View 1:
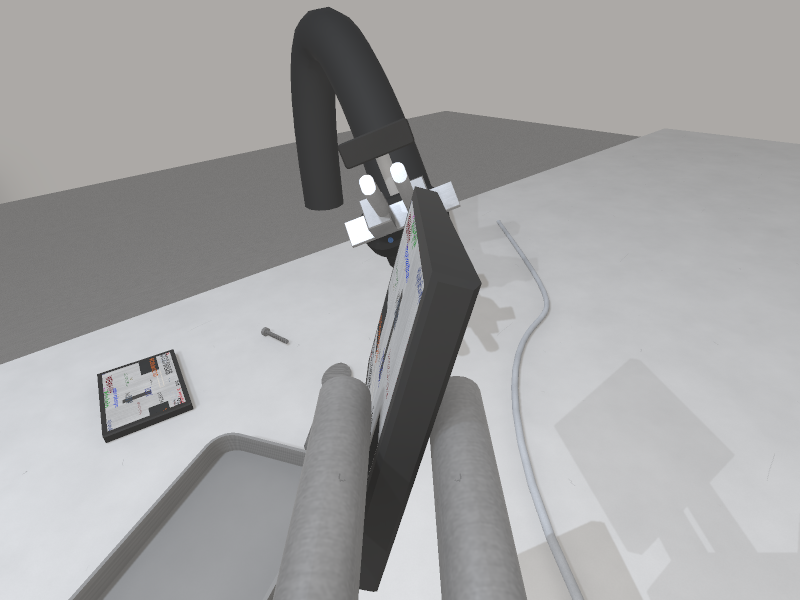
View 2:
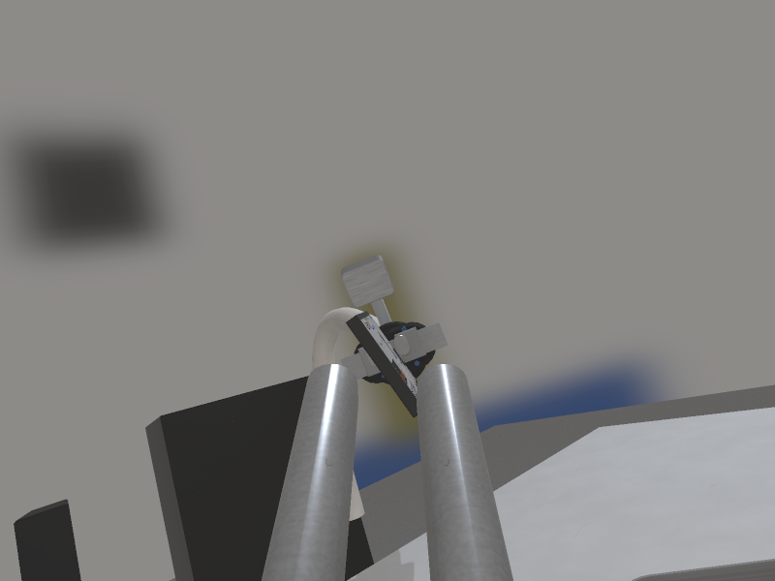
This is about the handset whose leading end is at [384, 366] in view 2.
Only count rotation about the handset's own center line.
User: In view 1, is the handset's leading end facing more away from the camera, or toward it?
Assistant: Away
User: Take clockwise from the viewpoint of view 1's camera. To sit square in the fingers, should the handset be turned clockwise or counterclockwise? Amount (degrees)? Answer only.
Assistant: 15° counterclockwise
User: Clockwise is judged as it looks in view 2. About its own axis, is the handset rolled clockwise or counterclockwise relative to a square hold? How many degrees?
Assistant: 15° counterclockwise
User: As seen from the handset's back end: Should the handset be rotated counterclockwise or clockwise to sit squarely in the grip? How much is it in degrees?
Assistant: 15° counterclockwise
